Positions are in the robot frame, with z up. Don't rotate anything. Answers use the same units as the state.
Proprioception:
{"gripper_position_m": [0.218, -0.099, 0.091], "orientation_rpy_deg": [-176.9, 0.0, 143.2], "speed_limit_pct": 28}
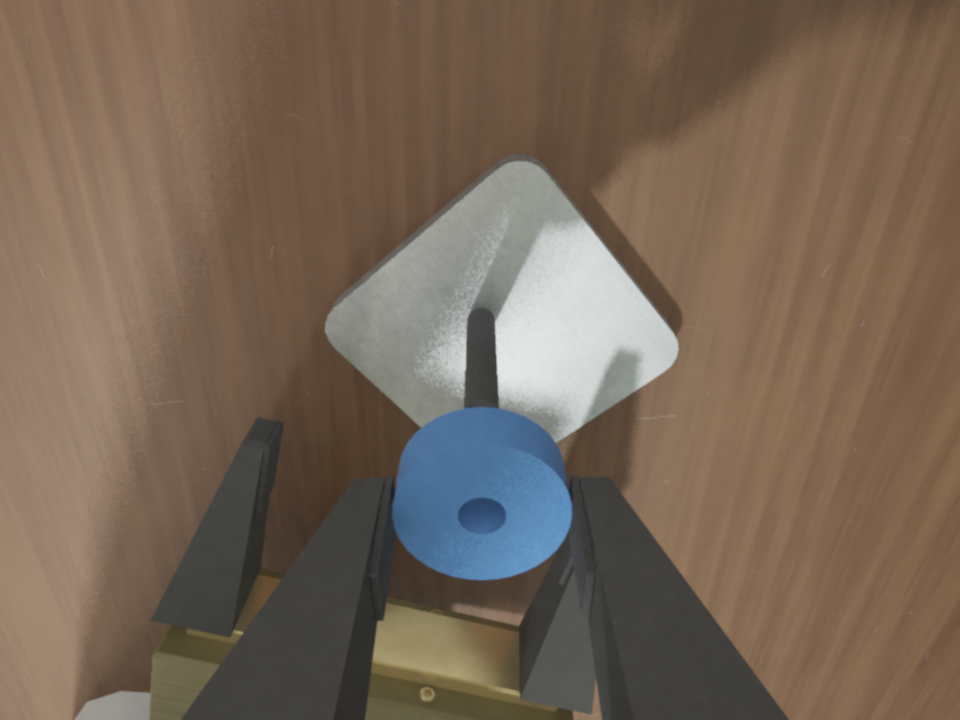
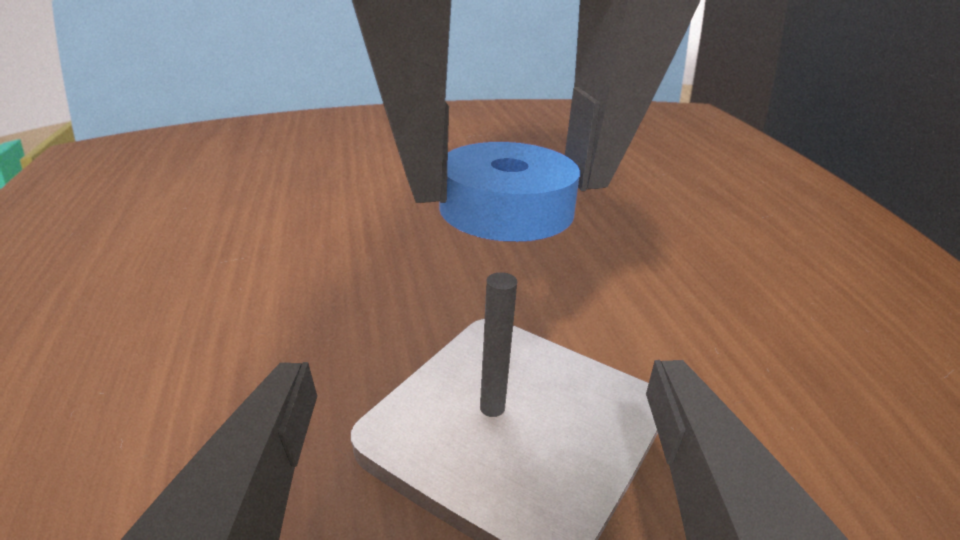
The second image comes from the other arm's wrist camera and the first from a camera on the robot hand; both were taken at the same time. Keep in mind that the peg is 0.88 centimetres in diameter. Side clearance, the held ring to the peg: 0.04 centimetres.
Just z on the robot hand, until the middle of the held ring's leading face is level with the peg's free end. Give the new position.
[0.218, -0.099, 0.068]
